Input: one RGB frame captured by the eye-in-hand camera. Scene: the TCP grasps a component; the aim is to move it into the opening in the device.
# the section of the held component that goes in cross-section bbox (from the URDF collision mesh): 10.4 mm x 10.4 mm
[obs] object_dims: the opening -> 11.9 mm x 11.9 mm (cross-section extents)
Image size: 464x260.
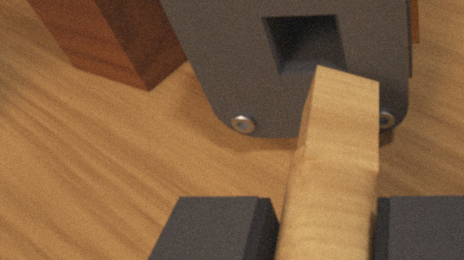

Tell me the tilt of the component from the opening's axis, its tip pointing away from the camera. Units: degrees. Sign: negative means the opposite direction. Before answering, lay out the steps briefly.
Tip at (340, 94)
30 mm back along its center line: (326, 248)
If it were straight, that would be at (318, 249)
The difference has a component of 1.4 px toward the camera
At about 3.96 px/mm, that's 1.4 / 3.96 = 0.4 mm
Its back end leans asin(0.4 / 30) = 1° that way, so its tip points away from the camera
So: 1
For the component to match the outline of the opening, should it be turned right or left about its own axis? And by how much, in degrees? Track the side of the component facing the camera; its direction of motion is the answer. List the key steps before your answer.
Across its tip, its midline runs from (311, 87) to (367, 101)
Matched to the opening, that would run from (311, 96) to (369, 92)
So it's rolled about 24° right
So: left, 24°
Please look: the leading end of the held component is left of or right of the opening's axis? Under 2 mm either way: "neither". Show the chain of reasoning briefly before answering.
Tip at (340, 94), opening at (306, 47)
Gap along the axis ≈ 9.3 mm
Pushed straight in, it lands at (345, 61)
Its miss has a component of 40.2 px right
Scale that way ≈ 5.63 px/mm
Offset = 40.2 / 5.63 = 7.1 mm
So: right
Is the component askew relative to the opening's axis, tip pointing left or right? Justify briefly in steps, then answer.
Tip at (340, 94)
30 mm back along its center line: (326, 248)
If it were straight, that would be at (318, 249)
The difference has a component of 8.1 px right
At about 7.81 px/mm, that's 8.1 / 7.81 = 1.0 mm
Its back end leans asin(1.0 / 30) = 2° that way, so its tip points left
So: left
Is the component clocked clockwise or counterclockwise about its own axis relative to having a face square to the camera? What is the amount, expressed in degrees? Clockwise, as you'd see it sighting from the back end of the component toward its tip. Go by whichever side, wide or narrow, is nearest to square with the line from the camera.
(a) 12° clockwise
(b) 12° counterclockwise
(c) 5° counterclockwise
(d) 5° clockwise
a
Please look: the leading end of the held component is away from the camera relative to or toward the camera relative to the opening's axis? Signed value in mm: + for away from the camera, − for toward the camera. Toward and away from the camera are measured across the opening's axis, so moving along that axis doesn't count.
1.2
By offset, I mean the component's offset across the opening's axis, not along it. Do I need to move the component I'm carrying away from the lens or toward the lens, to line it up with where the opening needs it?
I need to move it toward the lens.
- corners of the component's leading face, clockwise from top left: (318, 65), (377, 81), (359, 120), (305, 107)
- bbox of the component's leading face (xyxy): [305, 65, 377, 120]
